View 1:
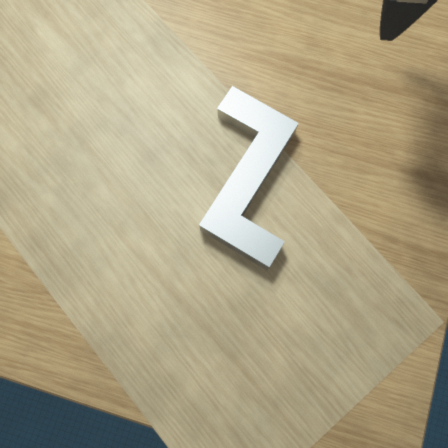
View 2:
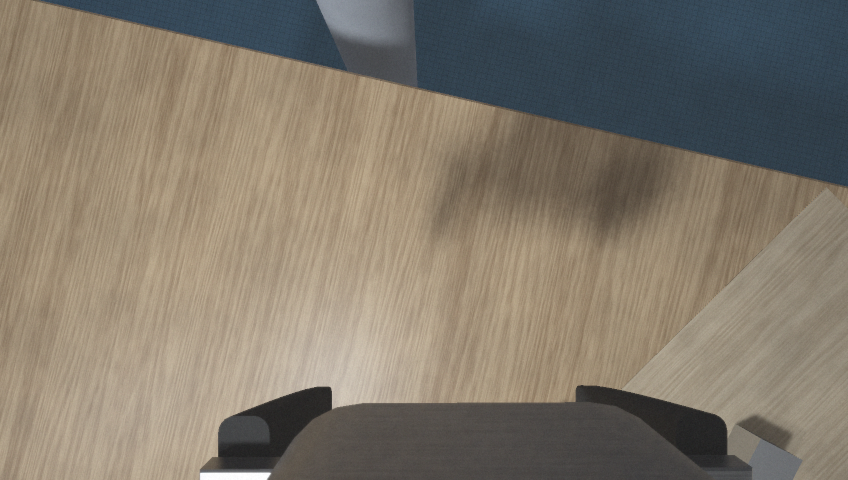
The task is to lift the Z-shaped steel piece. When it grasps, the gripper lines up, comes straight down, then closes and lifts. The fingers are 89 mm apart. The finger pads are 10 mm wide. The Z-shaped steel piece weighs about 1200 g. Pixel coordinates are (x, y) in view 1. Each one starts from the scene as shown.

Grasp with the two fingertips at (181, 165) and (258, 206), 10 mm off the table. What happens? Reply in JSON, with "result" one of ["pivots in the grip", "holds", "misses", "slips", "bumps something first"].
{"result": "pivots in the grip"}

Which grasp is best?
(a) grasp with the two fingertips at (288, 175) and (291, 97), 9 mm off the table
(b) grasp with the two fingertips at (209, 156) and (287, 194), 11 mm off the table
(b)

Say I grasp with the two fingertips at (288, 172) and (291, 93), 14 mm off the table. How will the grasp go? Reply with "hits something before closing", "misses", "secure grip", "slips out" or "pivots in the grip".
slips out

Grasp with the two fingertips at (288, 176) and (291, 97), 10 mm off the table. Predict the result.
It slips out as the fingers close.

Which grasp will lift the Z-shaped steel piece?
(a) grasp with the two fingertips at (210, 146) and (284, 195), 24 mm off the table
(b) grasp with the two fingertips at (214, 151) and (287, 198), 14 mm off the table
(b)

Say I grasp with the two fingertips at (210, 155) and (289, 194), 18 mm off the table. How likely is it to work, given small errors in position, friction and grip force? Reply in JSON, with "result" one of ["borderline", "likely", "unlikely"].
{"result": "borderline"}
